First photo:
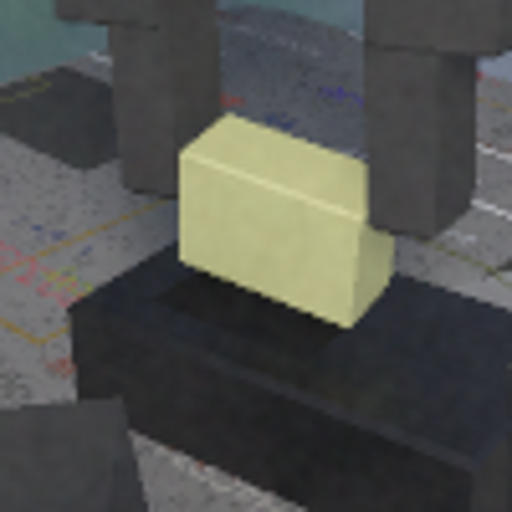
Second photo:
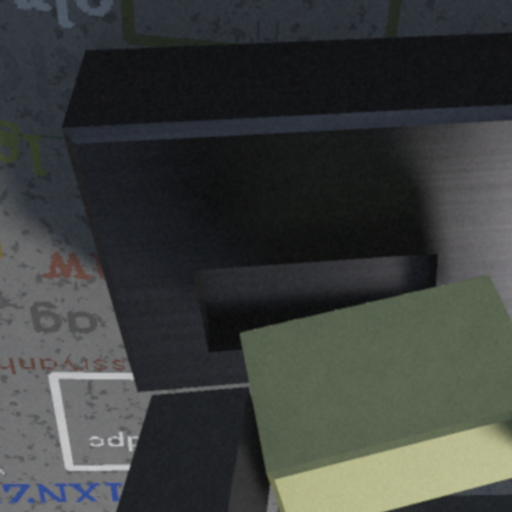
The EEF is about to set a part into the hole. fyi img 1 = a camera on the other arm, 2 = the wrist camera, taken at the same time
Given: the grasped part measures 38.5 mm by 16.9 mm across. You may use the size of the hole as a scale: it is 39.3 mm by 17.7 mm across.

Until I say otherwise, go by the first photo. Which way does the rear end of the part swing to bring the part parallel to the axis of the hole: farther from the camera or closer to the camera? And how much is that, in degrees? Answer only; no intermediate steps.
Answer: 9 degrees farther
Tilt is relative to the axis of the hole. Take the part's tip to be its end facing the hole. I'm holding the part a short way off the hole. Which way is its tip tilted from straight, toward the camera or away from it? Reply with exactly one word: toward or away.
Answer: away
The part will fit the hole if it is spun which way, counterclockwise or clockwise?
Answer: clockwise
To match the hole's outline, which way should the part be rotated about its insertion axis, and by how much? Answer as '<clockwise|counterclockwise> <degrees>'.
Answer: clockwise 6
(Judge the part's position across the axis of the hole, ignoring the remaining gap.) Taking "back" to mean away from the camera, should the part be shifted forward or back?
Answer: back
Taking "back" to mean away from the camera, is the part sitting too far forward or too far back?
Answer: too far forward
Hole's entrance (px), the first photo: (250, 311)
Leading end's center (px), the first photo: (283, 274)
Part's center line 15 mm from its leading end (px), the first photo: (287, 212)
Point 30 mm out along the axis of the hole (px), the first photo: (249, 178)
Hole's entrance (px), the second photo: (319, 304)
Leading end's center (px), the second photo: (370, 336)
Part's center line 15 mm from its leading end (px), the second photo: (394, 410)
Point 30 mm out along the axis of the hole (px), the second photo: (335, 440)
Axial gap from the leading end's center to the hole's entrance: 11 mm
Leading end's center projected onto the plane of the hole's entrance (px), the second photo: (362, 294)
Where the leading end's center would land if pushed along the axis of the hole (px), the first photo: (283, 319)
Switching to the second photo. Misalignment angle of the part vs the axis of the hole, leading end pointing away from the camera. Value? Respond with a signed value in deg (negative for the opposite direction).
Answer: -6
